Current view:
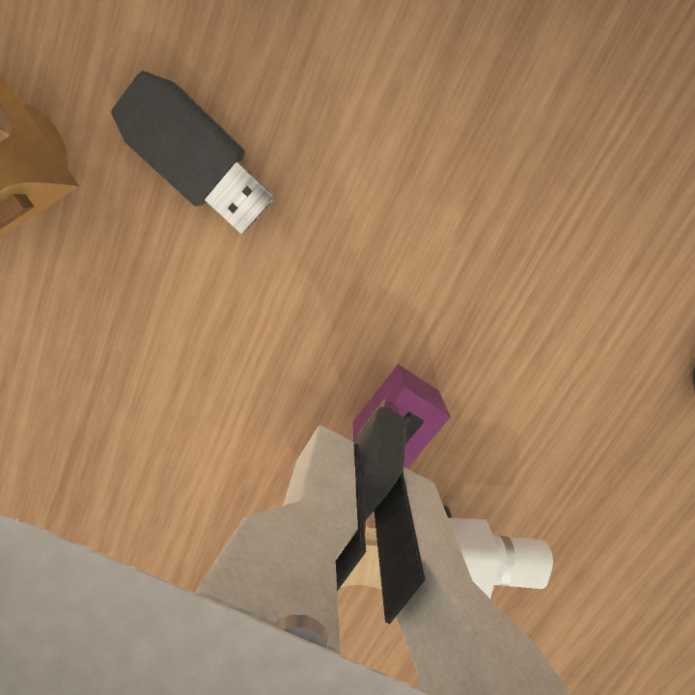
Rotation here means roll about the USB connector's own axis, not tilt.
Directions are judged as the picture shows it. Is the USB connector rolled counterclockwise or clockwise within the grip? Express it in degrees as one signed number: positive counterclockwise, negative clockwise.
-4
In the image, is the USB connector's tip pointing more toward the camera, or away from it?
Away
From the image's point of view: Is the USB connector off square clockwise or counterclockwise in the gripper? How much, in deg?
Clockwise, 4 deg
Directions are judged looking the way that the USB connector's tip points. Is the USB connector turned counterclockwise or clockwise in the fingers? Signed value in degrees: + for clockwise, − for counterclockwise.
4
